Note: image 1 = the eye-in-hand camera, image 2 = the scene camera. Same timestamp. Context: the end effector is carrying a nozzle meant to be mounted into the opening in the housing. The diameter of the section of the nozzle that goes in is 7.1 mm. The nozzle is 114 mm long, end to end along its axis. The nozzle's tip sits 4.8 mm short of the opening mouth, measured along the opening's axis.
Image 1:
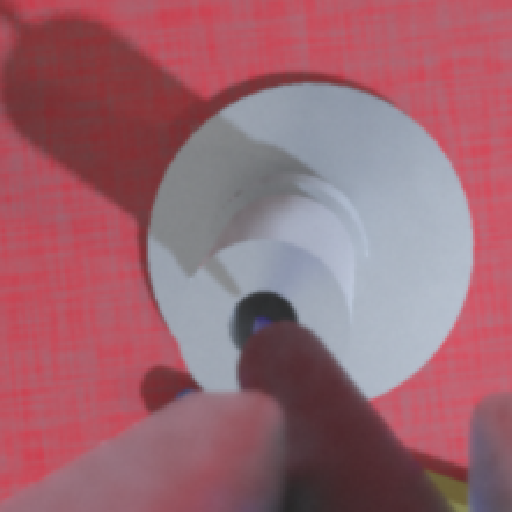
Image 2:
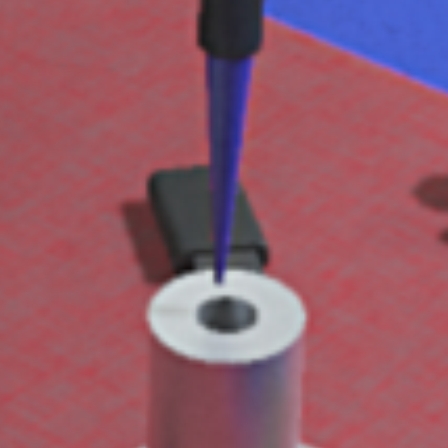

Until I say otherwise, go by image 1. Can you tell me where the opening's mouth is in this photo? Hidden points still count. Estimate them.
(263, 326)
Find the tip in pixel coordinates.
(260, 322)
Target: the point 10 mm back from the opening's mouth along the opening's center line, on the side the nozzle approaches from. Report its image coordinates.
(256, 347)
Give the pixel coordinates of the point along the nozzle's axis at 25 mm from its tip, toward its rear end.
(274, 352)
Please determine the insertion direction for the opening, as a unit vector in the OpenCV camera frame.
[0.00, 0.03, 1.00]
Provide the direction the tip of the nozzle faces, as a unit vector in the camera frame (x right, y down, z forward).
[-0.16, 0.16, 0.97]
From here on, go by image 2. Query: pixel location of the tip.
(219, 282)
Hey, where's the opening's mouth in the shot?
(226, 315)
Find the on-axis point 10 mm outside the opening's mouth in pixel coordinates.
(228, 258)
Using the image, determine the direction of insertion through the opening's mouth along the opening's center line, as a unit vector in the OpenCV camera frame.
[-0.03, 0.87, 0.49]
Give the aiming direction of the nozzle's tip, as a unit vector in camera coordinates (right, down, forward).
[-0.04, 0.95, 0.30]
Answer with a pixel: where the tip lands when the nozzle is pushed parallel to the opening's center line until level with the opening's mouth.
(218, 309)
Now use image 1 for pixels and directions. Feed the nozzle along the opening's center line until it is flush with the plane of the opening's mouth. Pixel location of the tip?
(263, 312)
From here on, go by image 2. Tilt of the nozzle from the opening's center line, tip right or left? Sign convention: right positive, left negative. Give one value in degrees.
-1
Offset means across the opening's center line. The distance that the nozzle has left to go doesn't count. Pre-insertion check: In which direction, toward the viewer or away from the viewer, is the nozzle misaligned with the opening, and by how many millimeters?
Away from the viewer, 1.2 mm
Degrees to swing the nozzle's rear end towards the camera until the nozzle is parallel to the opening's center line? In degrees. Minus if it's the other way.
12
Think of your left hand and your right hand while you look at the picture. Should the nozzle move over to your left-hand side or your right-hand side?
It should move over to the right-hand side.
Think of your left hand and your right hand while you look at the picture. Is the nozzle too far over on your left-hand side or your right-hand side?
It's too far over on the left-hand side.
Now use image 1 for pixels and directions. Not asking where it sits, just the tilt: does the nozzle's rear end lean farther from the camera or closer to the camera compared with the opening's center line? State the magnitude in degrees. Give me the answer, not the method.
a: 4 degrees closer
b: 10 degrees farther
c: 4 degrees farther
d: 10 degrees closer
d
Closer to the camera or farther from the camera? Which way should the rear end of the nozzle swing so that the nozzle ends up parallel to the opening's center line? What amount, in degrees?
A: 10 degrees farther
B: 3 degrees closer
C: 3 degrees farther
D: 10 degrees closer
A
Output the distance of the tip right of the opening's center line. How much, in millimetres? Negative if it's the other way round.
-0.6
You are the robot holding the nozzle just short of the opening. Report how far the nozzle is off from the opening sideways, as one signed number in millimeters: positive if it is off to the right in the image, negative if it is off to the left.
-0.6 mm
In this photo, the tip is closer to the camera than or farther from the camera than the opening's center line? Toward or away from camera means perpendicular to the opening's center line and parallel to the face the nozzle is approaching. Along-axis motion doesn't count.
Closer
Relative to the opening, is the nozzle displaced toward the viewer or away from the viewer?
Toward the viewer
